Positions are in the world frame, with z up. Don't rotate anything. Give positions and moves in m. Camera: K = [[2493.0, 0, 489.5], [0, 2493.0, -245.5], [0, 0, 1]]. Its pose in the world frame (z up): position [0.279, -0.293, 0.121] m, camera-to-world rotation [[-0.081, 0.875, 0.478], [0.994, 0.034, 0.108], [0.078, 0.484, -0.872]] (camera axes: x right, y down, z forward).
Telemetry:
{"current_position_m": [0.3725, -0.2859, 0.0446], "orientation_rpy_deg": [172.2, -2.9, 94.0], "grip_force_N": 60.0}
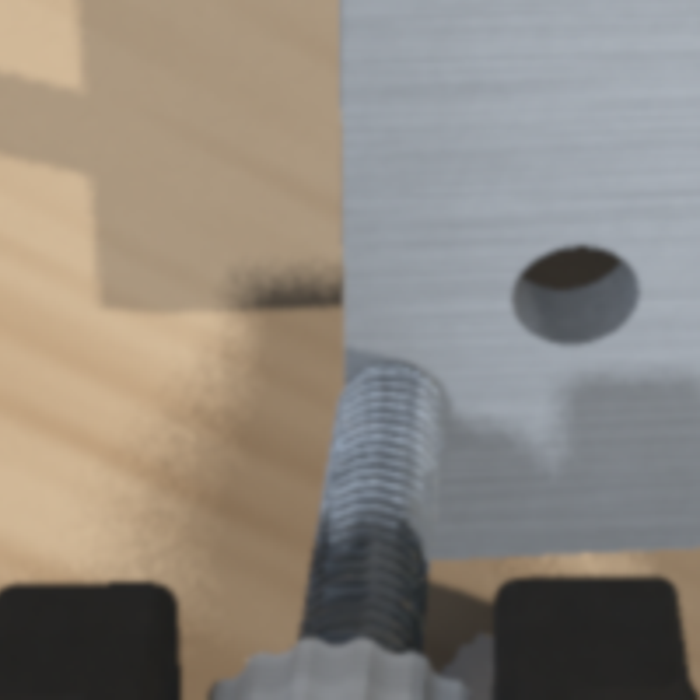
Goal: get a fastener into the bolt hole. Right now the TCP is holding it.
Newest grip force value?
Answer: 60.0 N
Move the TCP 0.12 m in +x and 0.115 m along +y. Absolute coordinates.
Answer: [0.4925, -0.1709, 0.0446]
